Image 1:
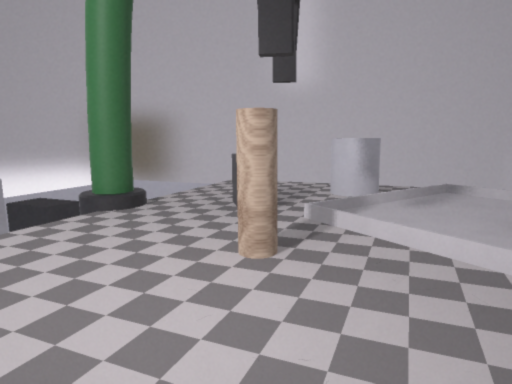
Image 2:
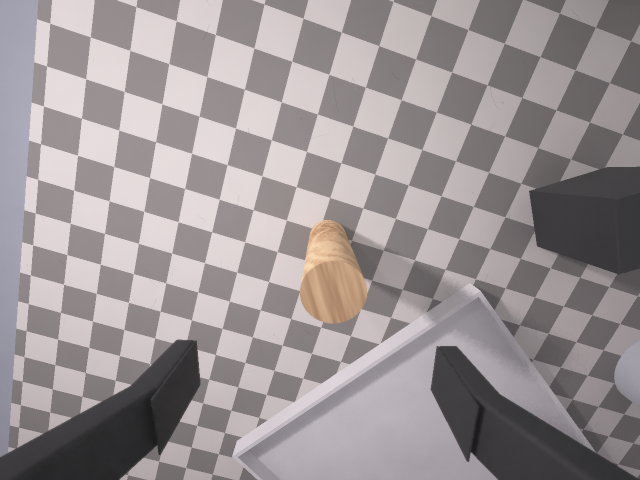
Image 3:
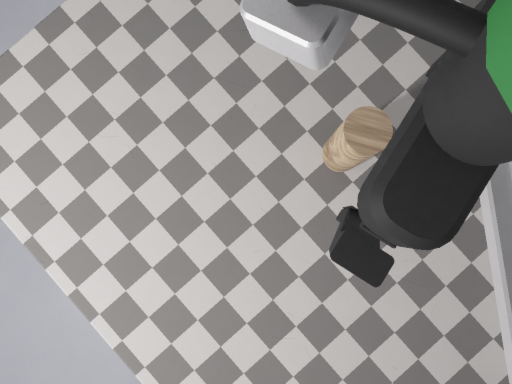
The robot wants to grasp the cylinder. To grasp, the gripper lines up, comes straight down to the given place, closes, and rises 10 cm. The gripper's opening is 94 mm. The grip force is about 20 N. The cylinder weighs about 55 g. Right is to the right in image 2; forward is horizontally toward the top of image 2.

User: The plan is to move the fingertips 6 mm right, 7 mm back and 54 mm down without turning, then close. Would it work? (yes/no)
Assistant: no
